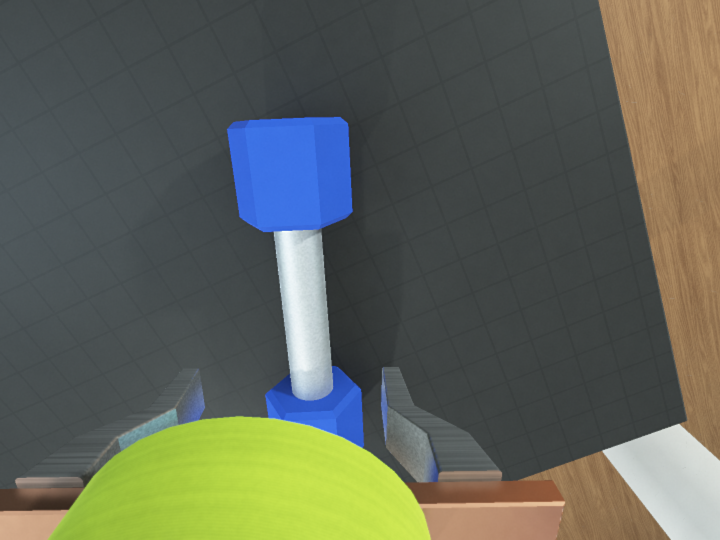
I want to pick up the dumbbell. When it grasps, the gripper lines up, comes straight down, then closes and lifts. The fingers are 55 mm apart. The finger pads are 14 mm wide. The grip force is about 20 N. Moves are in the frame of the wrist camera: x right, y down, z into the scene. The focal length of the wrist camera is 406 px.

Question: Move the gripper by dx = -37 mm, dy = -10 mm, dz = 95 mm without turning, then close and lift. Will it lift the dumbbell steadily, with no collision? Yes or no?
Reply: No

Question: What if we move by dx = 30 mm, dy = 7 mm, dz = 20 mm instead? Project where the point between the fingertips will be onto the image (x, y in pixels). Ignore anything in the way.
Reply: (384, 391)

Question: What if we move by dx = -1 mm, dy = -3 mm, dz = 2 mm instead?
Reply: (290, 377)

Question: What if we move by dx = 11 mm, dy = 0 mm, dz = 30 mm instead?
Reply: (333, 365)

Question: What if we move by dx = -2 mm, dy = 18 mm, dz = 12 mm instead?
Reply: (292, 431)

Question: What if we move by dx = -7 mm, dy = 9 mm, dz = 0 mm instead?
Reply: (268, 418)

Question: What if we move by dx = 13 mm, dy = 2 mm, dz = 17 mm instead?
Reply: (338, 379)

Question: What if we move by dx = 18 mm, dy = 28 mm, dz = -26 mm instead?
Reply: (349, 534)

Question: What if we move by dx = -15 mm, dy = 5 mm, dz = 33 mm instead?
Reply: (267, 376)
